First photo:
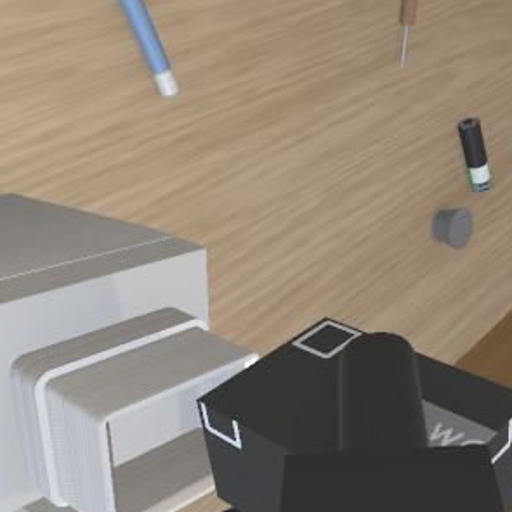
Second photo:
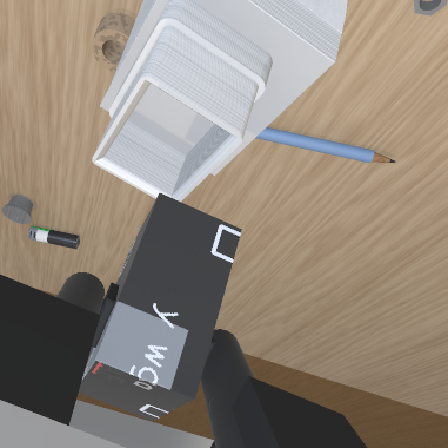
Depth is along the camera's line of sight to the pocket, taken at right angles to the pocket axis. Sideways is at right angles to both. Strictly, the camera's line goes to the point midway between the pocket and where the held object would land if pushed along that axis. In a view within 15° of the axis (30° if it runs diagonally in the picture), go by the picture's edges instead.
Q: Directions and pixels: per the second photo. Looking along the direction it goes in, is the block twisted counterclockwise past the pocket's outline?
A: Yes.
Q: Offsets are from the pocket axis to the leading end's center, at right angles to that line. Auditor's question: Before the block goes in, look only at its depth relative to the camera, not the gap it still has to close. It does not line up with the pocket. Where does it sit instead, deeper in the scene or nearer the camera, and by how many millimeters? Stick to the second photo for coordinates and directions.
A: Deeper in the scene, 10.0 mm
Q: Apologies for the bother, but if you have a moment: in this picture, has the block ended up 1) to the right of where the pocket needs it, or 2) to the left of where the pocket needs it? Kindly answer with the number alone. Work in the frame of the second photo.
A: 1
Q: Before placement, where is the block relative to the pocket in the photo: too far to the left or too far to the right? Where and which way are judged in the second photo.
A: It's too far to the right.
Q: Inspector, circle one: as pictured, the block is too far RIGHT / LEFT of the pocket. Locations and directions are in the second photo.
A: Right
